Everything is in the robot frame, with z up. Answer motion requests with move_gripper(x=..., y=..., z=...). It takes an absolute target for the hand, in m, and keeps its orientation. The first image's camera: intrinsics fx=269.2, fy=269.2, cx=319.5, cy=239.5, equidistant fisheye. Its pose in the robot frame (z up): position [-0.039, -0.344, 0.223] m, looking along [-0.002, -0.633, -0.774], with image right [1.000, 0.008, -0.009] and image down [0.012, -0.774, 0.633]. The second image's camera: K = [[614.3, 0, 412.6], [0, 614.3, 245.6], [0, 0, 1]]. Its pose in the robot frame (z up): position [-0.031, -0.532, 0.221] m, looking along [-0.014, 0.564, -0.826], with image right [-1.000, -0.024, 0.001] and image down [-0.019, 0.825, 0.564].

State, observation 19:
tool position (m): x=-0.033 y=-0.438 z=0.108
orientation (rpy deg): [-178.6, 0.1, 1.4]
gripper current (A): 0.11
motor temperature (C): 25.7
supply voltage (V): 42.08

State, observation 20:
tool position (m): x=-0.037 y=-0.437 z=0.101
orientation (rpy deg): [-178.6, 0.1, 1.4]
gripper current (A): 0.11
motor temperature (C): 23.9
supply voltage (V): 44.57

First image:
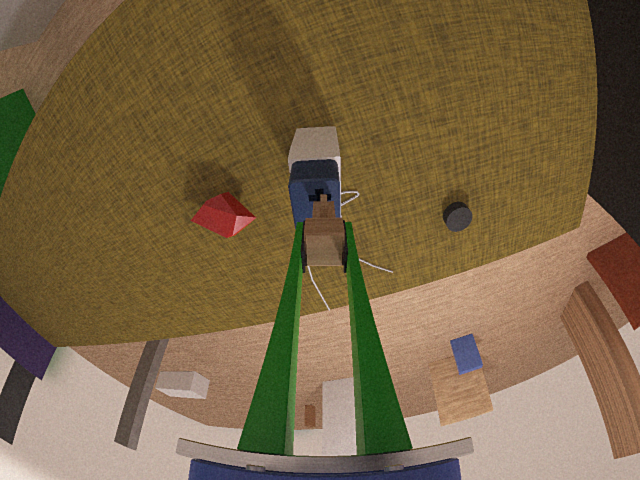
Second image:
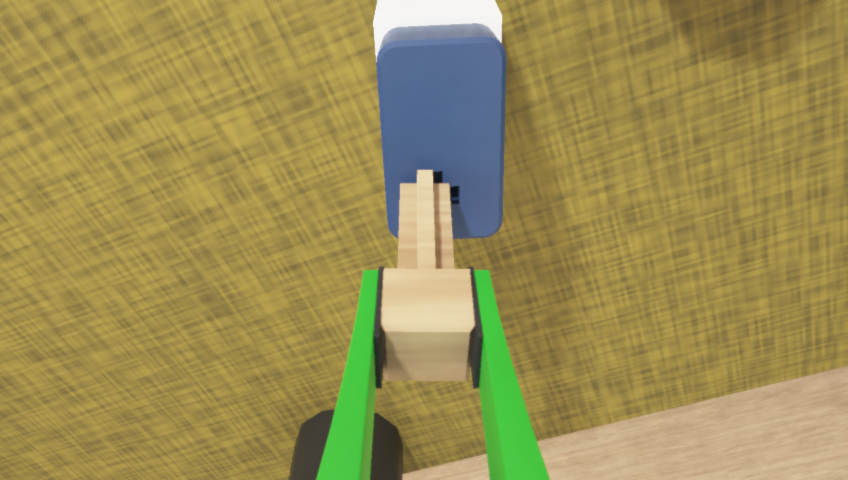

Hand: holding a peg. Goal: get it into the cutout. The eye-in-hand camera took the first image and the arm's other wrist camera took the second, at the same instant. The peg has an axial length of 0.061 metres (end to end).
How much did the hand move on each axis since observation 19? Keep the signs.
x=-0.004 y=0.001 z=-0.007
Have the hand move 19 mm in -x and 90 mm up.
move_gripper(x=-0.056, y=-0.437, z=0.191)
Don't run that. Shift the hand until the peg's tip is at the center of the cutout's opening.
move_gripper(x=-0.040, y=-0.433, z=0.098)
